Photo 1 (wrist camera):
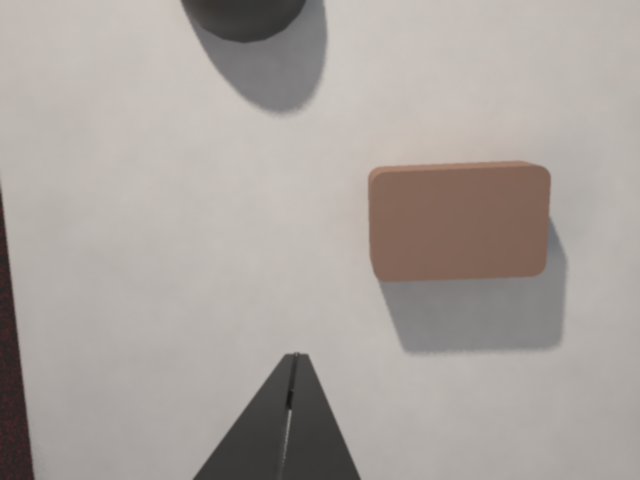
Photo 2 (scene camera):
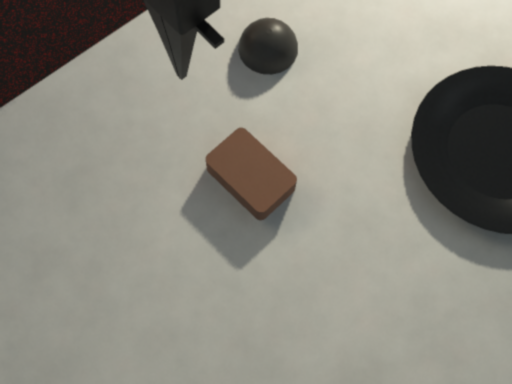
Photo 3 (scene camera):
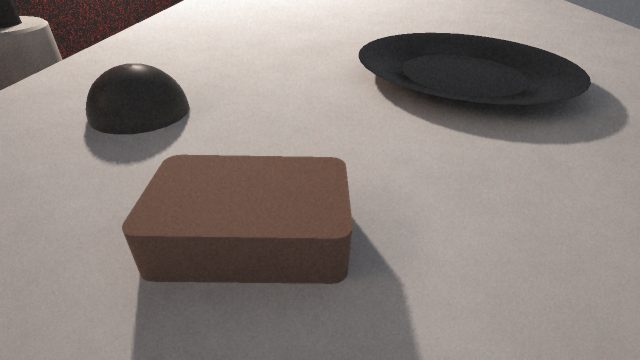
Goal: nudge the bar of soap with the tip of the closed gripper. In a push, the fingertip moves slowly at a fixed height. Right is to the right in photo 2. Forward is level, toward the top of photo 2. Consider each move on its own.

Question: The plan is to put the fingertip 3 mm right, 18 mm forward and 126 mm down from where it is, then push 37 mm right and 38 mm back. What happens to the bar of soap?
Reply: It slides along with almost no turn.

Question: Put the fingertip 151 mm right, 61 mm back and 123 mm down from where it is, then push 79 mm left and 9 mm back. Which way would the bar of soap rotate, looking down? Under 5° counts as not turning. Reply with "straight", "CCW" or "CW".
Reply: CW

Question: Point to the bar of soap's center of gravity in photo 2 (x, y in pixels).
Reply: [250, 173]

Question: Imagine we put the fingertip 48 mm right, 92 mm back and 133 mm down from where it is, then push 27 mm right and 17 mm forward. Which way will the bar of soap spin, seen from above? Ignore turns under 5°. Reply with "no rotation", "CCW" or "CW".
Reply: CCW

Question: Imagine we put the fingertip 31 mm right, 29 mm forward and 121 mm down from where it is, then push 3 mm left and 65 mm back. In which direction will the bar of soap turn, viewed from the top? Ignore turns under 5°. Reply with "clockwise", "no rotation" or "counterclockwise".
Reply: counterclockwise

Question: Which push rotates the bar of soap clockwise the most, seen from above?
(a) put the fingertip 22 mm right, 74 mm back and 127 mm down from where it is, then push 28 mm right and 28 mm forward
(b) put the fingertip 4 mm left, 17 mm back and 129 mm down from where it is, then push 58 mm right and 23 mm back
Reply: (a)

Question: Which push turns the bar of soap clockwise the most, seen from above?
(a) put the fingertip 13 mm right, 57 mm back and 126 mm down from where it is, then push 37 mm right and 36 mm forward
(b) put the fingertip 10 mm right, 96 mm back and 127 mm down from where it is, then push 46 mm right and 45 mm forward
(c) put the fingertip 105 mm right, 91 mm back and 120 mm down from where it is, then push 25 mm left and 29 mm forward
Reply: (a)

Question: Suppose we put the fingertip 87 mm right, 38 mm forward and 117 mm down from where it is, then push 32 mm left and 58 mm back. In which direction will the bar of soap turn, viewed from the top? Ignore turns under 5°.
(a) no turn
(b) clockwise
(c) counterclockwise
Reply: c

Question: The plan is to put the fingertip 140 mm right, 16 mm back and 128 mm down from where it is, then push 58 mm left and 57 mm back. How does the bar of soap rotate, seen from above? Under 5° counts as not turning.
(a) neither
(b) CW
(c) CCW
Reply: b

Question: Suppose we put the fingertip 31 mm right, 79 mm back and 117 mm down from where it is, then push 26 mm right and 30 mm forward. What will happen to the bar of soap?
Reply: It slides along with almost no turn.
